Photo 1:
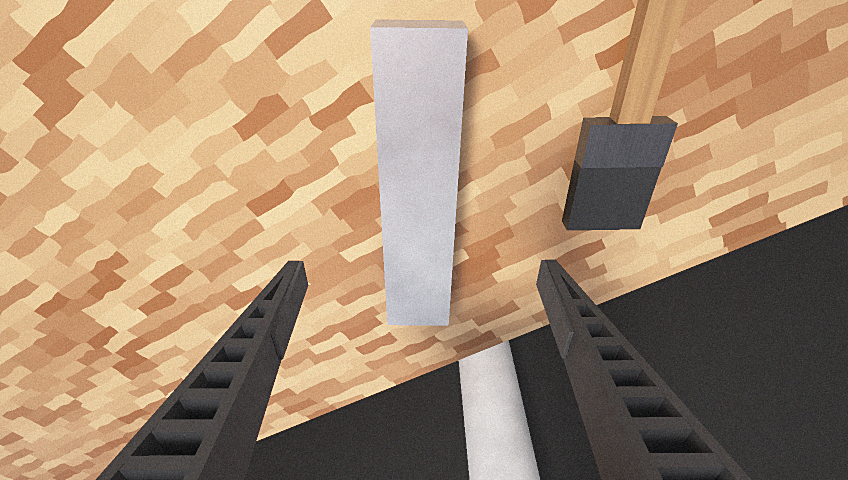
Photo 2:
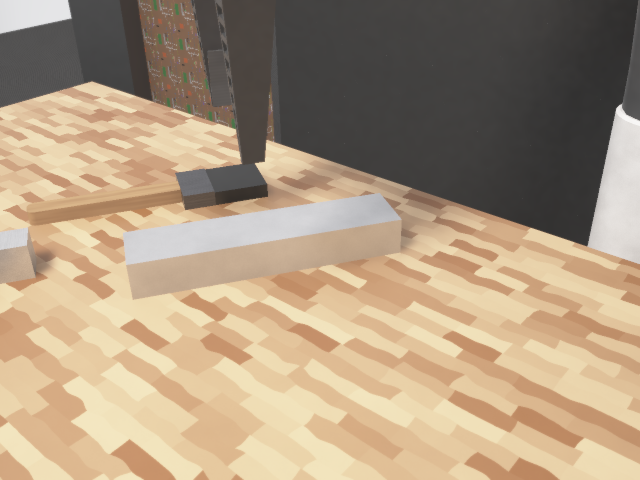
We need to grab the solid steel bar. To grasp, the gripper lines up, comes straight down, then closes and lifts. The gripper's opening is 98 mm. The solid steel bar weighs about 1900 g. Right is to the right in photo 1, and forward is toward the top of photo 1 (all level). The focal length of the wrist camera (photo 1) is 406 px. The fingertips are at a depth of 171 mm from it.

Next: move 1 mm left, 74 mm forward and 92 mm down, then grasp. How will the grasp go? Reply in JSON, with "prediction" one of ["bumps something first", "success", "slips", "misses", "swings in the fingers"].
{"prediction": "swings in the fingers"}

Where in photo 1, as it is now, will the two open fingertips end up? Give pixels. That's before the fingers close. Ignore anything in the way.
[323, 43] and [517, 43]

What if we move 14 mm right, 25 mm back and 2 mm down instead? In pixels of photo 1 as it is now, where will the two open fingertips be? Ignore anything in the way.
[347, 311] and [559, 310]

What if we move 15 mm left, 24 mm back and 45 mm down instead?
[305, 254] and [484, 253]
